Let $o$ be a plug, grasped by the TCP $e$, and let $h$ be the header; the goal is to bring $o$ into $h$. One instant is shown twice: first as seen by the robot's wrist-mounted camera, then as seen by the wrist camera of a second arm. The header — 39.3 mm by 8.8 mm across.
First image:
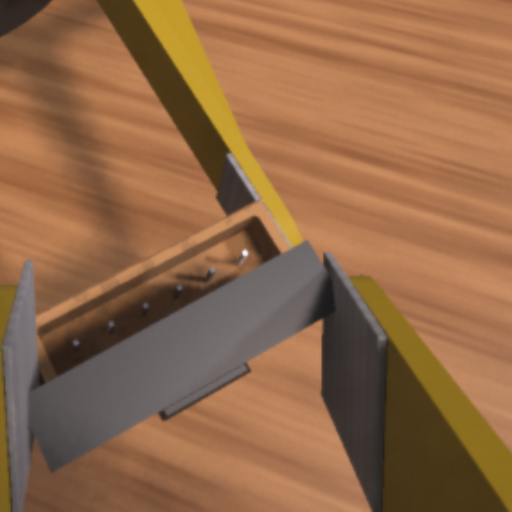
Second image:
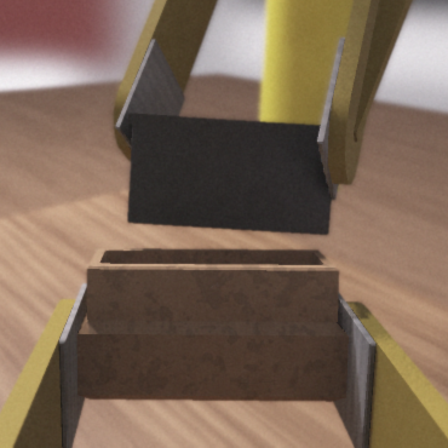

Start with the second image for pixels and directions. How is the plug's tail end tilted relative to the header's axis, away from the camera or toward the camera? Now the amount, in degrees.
3° away
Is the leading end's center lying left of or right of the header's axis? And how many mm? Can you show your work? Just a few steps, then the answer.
Leading end at (226, 225), header at (210, 257)
Gap along the axis ≈ 3.6 mm
Pushed straight in, it lands at (225, 243)
Its miss has a component of 15.2 px right
Scale that way ≈ 5.27 px/mm
Offset = 15.2 / 5.27 = 2.9 mm
Final answer: 2.9 mm right
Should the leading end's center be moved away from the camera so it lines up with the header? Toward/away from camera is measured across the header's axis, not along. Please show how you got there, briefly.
The second image: leading end at (226, 225), header at (210, 257)
The first image: leading end at (175, 363), header at (163, 294)
Let g be the gap along the axis, d the offset away from the second image's camera, and s the offset to the right in the second image
s ≈ 2.9 mm
In the second image it looks 6.3 mm out along the axis: 0.96 g + 0.27 d = 6.3
In the first image it looks -8.4 mm out along the axis: 0.22 g - 0.71 d - 0.66 s = -8.4
Solving: g = 3.7 mm, d = 10.3 mm
Final answer: no
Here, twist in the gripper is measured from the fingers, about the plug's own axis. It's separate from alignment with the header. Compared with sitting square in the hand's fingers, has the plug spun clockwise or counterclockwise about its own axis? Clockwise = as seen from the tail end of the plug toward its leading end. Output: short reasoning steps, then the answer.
Across its leading end, its midline runs from (128, 219) to (324, 231)
Square in the fingers, that would run from (140, 213) to (325, 240)
So it's rolled about 26° counterclockwise
Final answer: counterclockwise
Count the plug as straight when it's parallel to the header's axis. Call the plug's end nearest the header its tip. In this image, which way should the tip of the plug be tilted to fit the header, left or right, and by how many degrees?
Right, 3 degrees
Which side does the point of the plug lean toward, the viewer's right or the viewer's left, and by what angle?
The viewer's left, 3°
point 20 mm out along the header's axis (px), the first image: (174, 262)
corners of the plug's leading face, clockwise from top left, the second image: (129, 216), (318, 227), (330, 236), (126, 223)
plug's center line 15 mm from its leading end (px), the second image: (231, 150)
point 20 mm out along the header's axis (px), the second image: (211, 147)
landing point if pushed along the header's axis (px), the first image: (173, 366)
